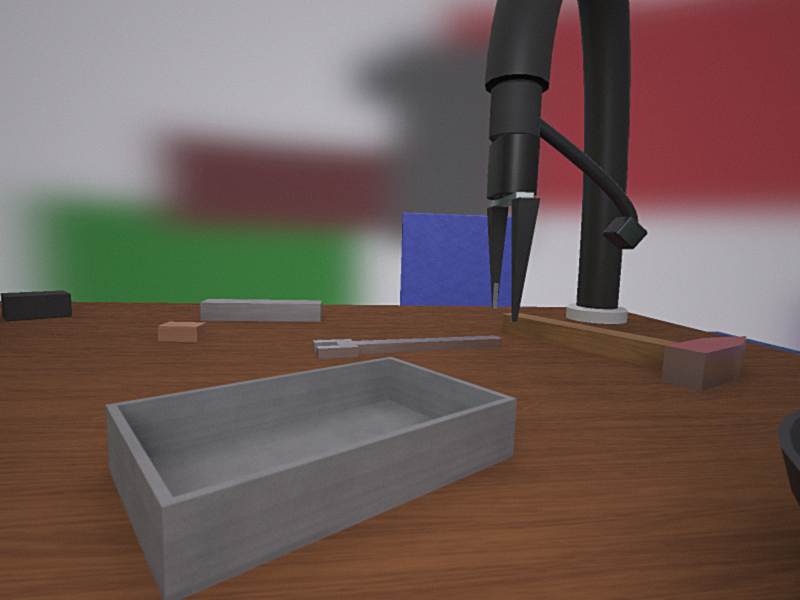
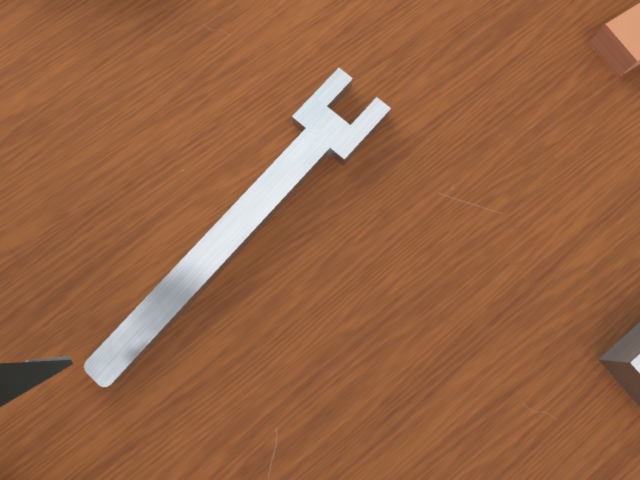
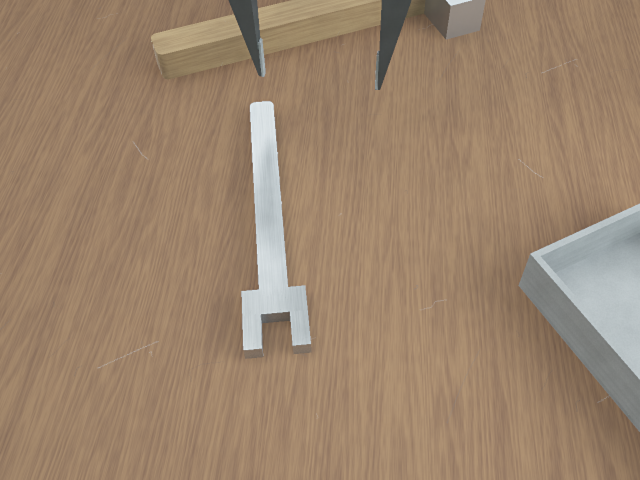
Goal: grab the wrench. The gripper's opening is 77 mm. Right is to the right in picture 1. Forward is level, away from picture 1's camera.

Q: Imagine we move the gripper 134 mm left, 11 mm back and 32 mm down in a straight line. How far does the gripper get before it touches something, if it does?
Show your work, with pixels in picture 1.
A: Path of the gripper's tip: (503, 314) to (370, 344)
Height above the table: 42 mm to 10 mm
Nothing is in the way.
Answer: All the way
